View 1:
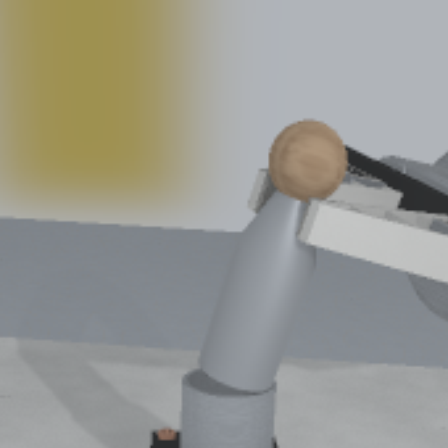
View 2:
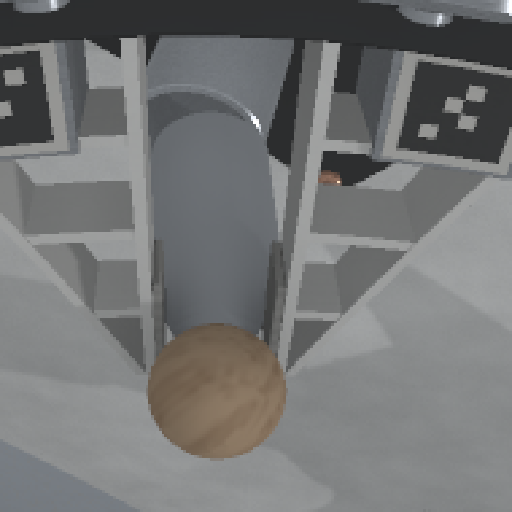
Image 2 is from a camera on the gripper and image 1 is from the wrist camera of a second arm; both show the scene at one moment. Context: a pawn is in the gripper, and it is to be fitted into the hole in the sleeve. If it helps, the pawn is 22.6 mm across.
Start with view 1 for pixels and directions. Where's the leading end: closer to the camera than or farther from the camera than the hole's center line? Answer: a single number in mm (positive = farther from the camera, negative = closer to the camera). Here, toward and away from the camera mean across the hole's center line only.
-4
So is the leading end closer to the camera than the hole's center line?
Yes
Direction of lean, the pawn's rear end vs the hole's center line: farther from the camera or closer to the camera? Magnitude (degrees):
3 degrees closer
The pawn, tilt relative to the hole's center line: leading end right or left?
Left
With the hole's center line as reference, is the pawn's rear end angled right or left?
Right
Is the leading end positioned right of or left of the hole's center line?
Right
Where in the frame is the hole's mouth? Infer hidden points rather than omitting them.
x=229, y=380
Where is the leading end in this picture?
x=235, y=373
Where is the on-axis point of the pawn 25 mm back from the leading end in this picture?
x=262, y=293
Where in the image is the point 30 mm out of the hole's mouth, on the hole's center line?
x=232, y=279
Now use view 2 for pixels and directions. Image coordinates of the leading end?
x=210, y=157
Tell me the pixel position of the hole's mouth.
x=192, y=137
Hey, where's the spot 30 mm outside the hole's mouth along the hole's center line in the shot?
x=154, y=244
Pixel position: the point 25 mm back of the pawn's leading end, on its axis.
x=212, y=234
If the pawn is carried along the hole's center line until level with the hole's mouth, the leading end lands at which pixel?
x=213, y=145
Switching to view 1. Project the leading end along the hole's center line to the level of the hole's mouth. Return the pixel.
x=234, y=385
